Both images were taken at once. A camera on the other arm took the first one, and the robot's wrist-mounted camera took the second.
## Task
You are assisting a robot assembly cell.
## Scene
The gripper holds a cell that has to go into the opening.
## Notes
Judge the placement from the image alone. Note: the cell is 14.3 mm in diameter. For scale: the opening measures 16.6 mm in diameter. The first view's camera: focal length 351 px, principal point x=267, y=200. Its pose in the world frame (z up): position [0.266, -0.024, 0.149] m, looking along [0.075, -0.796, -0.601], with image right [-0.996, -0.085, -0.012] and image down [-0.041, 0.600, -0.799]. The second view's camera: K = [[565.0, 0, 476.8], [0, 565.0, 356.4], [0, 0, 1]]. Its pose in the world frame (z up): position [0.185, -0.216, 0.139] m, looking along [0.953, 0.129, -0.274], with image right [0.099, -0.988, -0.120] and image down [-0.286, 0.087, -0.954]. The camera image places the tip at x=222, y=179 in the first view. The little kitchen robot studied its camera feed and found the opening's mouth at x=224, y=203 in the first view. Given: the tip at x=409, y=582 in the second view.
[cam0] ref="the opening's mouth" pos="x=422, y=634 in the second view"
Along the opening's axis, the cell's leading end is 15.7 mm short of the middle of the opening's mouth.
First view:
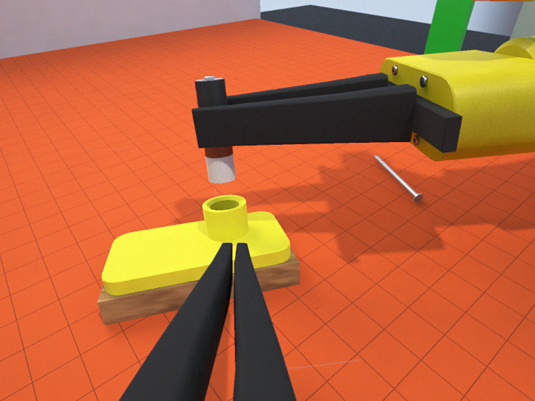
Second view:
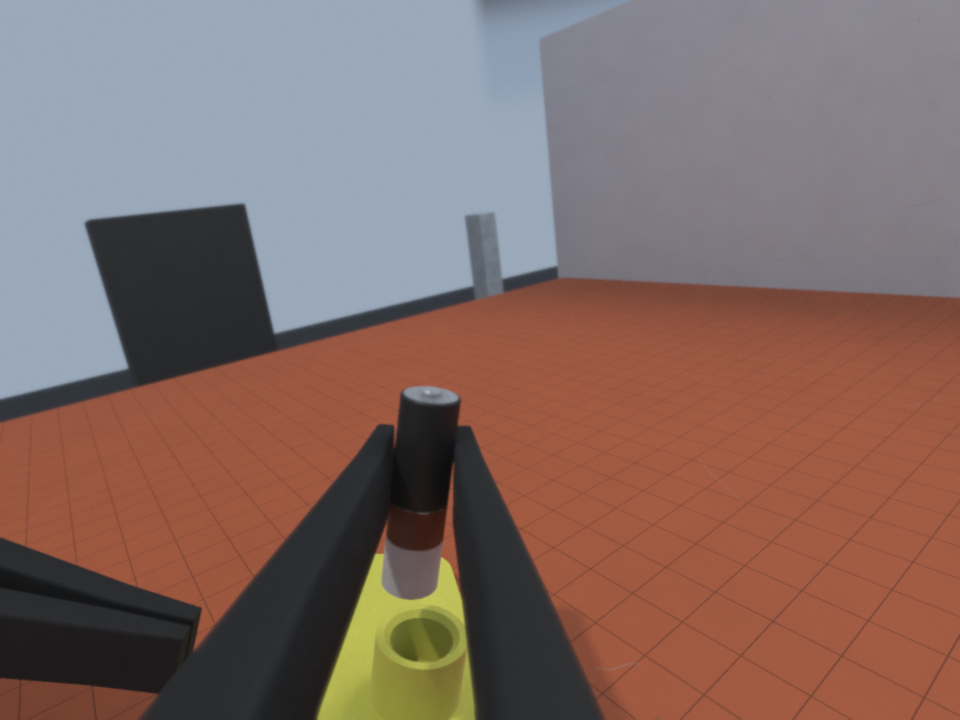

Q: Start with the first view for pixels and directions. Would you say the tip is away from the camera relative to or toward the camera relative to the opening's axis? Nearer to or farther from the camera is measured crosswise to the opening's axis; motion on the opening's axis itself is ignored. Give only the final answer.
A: toward
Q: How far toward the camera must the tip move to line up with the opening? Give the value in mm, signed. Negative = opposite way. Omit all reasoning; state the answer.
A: -5.0
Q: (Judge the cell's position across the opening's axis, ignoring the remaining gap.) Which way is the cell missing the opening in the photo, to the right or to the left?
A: It's missing it to the right.
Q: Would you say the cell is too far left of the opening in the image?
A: No
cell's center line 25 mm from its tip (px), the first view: x=216, y=132
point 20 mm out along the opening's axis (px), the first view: x=219, y=168
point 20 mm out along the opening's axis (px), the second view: x=430, y=566
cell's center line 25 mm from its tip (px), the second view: x=419, y=492
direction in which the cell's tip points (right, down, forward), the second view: [-0.13, 0.97, 0.22]
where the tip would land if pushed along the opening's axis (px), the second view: x=403, y=636
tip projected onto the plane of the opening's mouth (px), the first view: x=226, y=206
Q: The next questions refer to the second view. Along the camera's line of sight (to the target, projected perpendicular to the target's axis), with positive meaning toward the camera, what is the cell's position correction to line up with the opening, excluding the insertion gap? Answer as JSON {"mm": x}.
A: {"mm": -1.4}
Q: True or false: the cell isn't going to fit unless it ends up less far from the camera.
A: False
